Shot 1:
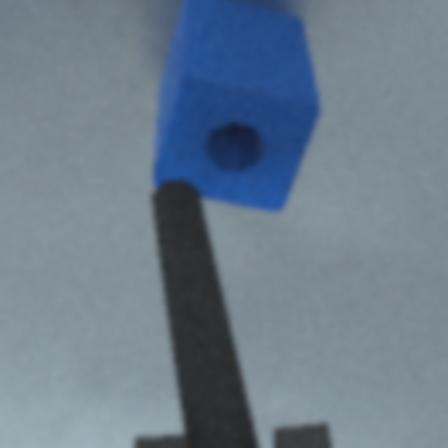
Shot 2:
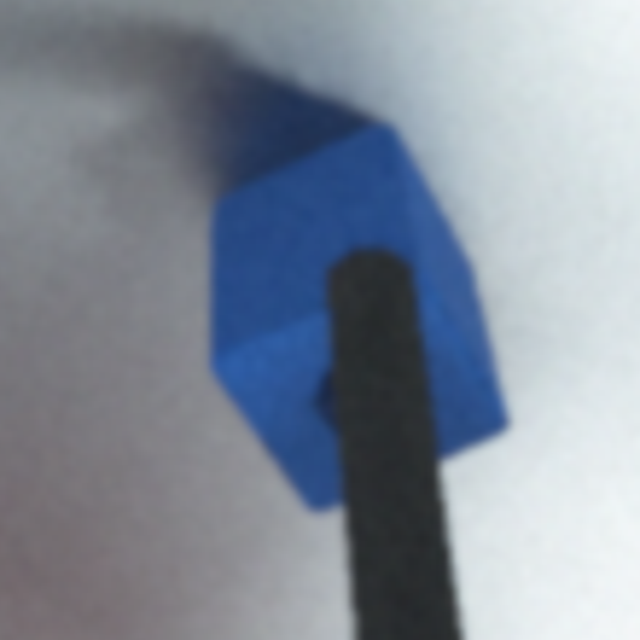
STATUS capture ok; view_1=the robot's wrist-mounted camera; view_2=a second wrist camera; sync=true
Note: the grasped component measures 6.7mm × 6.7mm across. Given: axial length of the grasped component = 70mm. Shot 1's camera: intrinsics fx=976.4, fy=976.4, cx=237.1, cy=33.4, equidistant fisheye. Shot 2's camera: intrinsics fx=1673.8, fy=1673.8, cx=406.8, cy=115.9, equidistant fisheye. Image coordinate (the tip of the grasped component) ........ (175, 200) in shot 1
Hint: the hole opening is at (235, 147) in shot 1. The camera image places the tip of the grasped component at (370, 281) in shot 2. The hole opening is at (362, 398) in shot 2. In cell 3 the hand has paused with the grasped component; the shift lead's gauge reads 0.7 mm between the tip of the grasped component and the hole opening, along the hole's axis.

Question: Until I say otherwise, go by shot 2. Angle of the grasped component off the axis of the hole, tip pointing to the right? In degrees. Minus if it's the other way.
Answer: 1
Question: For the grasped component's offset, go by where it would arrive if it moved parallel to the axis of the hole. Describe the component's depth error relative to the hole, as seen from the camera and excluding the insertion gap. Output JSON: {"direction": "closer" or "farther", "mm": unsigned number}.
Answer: {"direction": "closer", "mm": 11.4}
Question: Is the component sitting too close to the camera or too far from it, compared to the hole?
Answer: Too close
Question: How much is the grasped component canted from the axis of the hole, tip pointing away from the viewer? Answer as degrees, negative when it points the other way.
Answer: -9
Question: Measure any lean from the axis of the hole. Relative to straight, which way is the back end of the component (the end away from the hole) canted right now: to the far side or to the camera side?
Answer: Far side
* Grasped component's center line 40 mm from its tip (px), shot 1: (211, 390)
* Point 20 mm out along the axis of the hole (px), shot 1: (240, 242)
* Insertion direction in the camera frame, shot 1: [-0.03, -0.45, 0.89]
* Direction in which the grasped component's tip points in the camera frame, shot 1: [-0.14, -0.34, 0.93]
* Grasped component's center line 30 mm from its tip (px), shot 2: (403, 591)
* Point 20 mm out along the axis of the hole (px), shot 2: (382, 562)
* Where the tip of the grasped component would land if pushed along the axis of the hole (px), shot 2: (369, 276)
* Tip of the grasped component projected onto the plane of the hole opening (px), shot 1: (175, 197)
